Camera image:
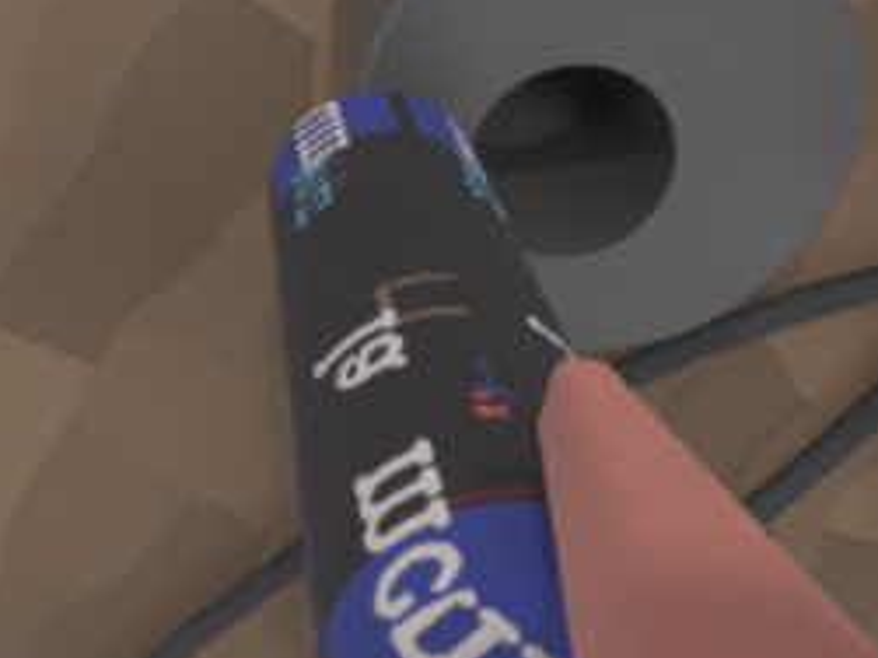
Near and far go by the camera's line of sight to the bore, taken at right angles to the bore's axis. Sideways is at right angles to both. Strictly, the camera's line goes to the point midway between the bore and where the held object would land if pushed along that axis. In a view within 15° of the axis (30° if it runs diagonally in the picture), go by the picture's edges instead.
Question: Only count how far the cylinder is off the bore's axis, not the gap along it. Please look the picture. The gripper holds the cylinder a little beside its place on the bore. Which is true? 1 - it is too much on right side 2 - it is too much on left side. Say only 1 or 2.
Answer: 2

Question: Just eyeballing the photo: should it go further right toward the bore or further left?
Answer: It should go further right.

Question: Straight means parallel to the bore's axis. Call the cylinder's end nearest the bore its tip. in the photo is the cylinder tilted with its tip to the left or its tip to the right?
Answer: left

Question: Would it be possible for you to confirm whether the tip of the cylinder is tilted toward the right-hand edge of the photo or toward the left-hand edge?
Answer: It is tilted toward the left-hand edge.

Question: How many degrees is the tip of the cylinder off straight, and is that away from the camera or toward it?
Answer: 2.8°, away from the camera
